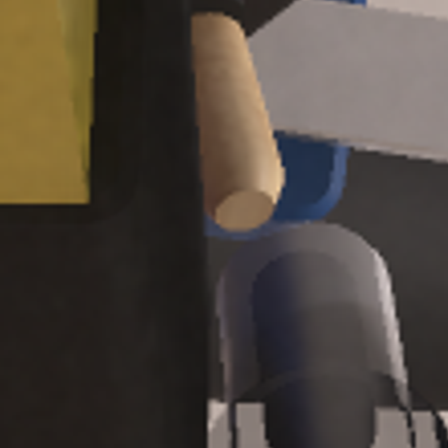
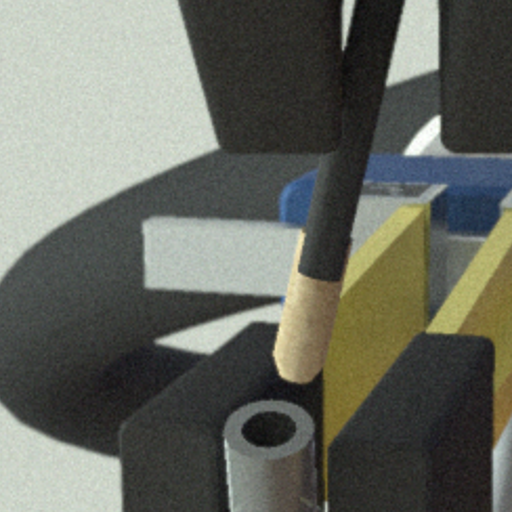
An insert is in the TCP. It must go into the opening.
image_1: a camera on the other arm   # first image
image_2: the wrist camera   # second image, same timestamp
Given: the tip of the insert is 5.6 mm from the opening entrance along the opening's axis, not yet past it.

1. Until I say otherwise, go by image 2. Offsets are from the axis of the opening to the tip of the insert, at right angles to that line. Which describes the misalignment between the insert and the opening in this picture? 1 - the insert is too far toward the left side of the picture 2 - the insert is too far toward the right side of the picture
2
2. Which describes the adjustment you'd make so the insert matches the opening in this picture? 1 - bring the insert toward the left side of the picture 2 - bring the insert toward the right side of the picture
1
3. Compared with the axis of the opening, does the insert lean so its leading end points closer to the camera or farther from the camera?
closer
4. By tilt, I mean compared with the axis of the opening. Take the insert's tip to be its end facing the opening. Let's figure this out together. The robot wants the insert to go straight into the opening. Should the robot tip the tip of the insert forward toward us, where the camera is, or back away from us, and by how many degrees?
Back away from us, 15 degrees.
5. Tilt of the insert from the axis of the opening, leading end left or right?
left
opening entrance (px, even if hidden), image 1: (304, 296)
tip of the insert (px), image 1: (244, 210)
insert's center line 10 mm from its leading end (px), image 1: (199, 49)
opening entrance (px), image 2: (268, 429)
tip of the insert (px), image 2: (295, 375)
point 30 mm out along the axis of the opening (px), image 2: (250, 132)
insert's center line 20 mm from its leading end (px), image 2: (344, 157)
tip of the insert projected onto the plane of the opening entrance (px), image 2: (297, 425)
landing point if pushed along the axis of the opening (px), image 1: (251, 278)
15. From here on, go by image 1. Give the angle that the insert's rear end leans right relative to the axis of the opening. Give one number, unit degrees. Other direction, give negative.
-8
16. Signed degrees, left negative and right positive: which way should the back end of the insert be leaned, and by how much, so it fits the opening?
+8°
